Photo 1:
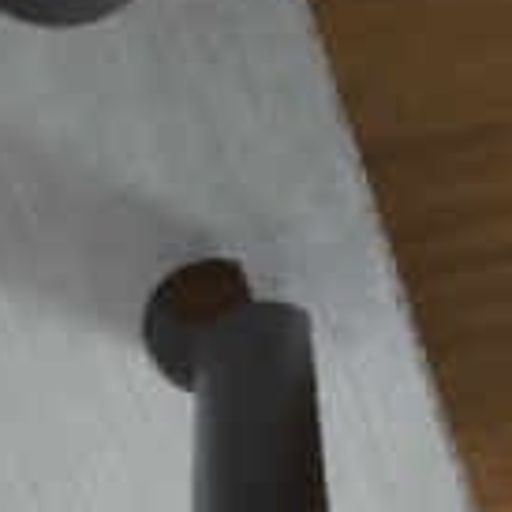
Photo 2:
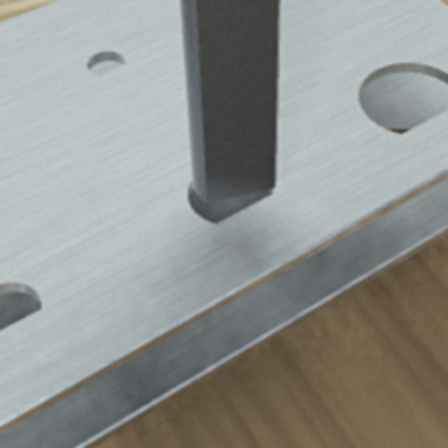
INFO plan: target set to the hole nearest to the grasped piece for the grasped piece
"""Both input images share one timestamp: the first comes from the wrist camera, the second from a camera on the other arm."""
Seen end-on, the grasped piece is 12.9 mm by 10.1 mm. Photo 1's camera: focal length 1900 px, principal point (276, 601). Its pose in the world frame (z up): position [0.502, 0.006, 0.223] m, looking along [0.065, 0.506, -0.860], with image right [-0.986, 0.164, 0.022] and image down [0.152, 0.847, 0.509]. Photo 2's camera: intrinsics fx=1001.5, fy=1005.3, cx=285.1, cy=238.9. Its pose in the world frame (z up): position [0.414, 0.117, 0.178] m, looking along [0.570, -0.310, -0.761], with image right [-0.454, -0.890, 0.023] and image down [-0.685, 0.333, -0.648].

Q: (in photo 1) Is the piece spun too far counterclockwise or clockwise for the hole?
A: Clockwise
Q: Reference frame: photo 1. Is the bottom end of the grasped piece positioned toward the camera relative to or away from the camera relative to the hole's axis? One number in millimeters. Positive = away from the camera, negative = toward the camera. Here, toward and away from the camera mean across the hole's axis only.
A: 0.5
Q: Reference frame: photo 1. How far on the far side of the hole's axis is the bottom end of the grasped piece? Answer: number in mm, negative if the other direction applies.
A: 0.5
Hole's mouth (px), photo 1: (217, 329)
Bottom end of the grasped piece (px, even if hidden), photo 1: (267, 366)
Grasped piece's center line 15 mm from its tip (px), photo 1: (271, 440)
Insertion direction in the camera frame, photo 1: [-0.02, -0.51, 0.86]
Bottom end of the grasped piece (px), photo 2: (234, 181)
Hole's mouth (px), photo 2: (230, 193)
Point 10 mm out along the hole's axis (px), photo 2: (229, 148)
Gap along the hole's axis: 7.5 mm
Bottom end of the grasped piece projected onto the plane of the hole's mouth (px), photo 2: (235, 214)
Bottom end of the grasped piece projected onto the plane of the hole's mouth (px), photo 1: (266, 333)
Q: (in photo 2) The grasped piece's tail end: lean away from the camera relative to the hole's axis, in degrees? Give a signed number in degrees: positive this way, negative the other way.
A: 0.0
